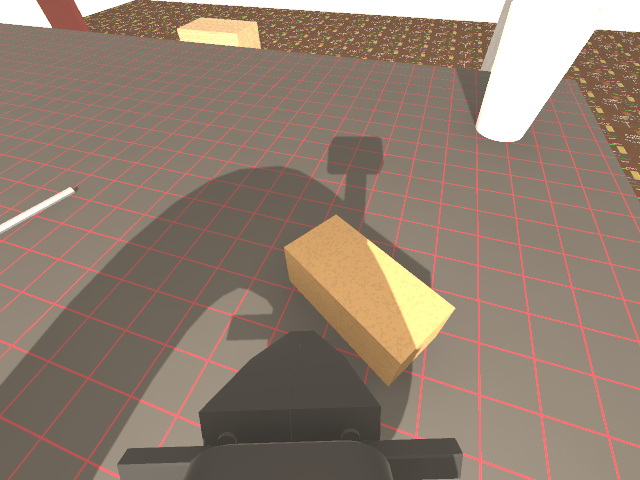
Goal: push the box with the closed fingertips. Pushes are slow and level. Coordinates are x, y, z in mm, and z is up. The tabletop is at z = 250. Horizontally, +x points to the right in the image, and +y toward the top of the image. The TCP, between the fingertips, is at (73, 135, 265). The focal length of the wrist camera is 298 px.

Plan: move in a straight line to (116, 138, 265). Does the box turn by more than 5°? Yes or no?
Yes

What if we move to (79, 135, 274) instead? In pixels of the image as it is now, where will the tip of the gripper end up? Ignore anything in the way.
(313, 329)

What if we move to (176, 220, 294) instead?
(470, 184)

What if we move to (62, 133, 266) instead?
(279, 341)
